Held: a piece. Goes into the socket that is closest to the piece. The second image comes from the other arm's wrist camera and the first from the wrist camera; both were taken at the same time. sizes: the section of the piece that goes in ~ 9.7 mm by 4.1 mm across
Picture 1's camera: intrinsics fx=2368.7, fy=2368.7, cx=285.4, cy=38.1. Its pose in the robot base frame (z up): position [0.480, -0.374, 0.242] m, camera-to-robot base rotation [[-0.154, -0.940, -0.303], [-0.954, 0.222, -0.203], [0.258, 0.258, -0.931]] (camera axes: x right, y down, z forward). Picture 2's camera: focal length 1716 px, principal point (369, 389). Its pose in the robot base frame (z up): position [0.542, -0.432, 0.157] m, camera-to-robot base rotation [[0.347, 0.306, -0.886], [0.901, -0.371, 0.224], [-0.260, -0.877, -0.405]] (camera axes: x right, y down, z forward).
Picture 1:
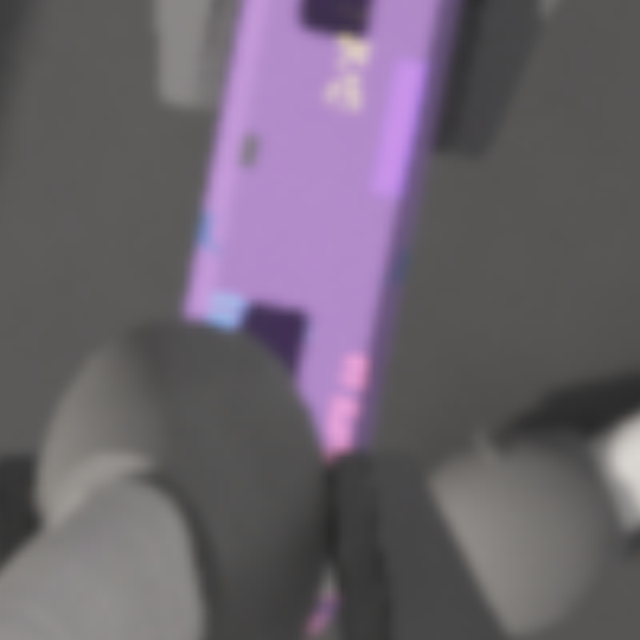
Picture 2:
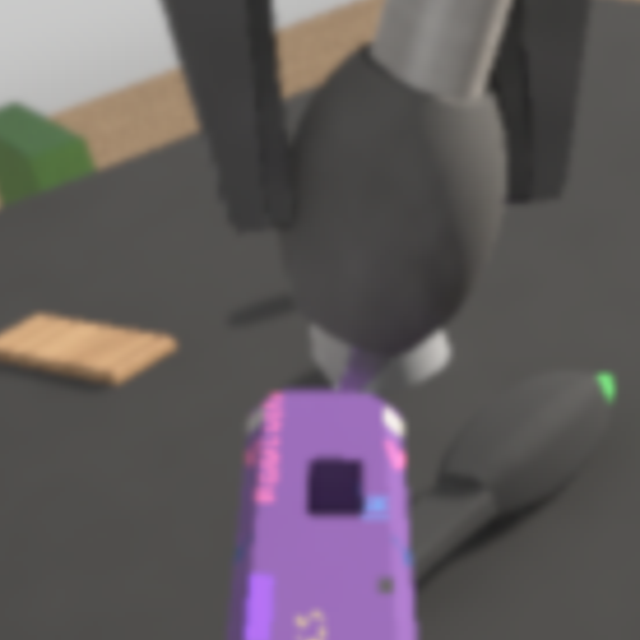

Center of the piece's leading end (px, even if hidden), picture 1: (260, 430)
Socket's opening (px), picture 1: (265, 376)
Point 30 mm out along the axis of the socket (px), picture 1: (252, 535)
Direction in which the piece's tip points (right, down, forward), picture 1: [0.25, -0.15, 0.96]
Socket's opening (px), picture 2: (335, 486)
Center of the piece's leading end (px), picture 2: (338, 373)
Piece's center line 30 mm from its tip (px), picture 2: (431, 49)
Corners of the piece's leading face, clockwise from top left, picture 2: (312, 355), (338, 357), (364, 391), (337, 389)
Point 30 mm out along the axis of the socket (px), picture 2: (341, 174)
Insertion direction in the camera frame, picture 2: [-0.03, 0.90, 0.44]
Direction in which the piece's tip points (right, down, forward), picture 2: [-0.26, 0.87, 0.42]
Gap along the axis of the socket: 11.6 mm
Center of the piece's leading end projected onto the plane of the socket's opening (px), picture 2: (335, 486)
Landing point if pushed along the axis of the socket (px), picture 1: (264, 376)

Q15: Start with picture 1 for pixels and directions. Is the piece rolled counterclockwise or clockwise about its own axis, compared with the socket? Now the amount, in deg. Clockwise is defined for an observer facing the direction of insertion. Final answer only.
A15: Counterclockwise, 22°

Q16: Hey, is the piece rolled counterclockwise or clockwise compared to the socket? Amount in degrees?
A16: Counterclockwise, 22°

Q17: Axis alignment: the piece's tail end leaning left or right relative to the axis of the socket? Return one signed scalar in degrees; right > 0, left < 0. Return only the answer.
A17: -14

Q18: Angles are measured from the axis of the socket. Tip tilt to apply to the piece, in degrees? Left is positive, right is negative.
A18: +14°

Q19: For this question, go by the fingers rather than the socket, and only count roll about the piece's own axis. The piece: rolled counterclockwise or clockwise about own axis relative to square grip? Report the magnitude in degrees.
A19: Counterclockwise, 11°
